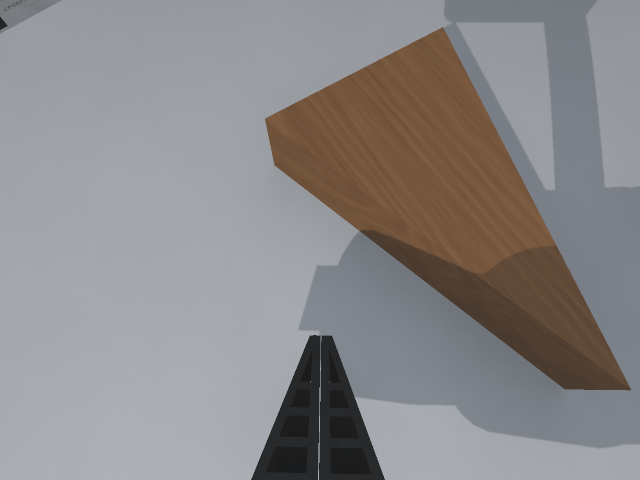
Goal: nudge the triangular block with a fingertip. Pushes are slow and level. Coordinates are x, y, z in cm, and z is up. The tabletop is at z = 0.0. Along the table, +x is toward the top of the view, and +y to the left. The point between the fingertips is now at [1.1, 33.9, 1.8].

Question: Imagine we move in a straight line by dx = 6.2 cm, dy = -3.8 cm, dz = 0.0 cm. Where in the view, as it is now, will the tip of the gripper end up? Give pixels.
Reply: [429, 161]

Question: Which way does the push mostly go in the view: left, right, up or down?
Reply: up

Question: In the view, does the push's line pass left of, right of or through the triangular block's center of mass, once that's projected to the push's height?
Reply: Through it

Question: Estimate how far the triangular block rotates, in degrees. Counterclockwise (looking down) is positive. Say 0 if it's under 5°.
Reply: 0
